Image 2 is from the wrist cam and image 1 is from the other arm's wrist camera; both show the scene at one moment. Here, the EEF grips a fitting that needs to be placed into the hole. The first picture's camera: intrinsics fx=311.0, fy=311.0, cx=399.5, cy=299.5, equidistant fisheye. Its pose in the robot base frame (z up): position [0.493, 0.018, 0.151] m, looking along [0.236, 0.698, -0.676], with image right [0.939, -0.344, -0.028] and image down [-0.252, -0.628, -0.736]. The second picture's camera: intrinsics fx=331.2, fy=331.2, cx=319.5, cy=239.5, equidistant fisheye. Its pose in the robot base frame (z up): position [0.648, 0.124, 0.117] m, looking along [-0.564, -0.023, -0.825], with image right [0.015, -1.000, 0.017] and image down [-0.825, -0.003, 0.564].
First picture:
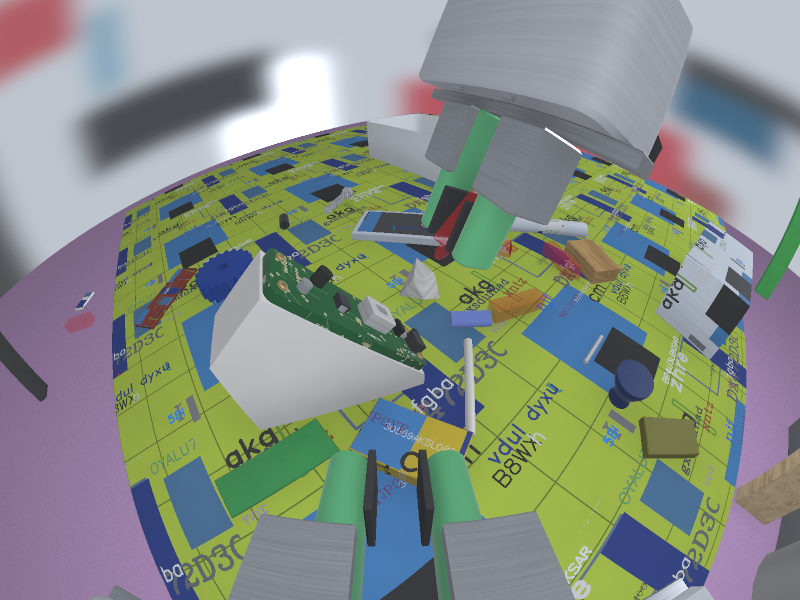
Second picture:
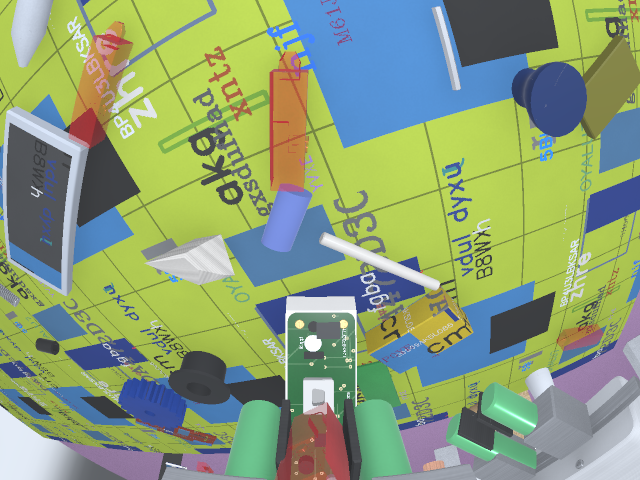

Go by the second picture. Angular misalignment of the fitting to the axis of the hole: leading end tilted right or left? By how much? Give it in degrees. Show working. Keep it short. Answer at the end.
Leading end at [320, 417]
30 mm back along its center line: [316, 461]
If it were straight, that would be at [323, 447]
The difference has a component of 7.1 px left
At about 4.22 px/mm, that's 7.1 / 4.22 = 1.7 mm
Its back end leans asin(1.7 / 30) = 3° that way, so its leading end points right
=> 3° right
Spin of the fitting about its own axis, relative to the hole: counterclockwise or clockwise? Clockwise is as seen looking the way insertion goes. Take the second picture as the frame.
Counterclockwise
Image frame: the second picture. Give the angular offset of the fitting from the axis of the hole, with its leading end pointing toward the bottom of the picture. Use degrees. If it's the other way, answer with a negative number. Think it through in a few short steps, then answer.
Leading end at [320, 417]
30 mm back along its center line: [316, 461]
If it were straight, that would be at [323, 447]
The difference has a component of 14.0 px toward the bottom of the picture
At about 3.67 px/mm, that's 14.0 / 3.67 = 3.8 mm
Its back end leans asin(3.8 / 30) = 7° that way, so its leading end points toward the top of the picture
=> -7
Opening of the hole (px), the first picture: [382, 309]
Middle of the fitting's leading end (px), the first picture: [436, 258]
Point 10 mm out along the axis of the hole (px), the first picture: [396, 296]
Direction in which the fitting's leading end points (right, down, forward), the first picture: [-0.60, 0.74, 0.29]
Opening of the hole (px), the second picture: [318, 397]
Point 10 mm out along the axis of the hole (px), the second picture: [318, 402]
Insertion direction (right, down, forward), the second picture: [-0.02, 0.28, 0.96]
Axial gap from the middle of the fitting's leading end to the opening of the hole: 35.7 mm
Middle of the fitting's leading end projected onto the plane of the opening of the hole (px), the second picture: [318, 397]
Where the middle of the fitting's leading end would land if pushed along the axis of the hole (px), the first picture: [382, 309]
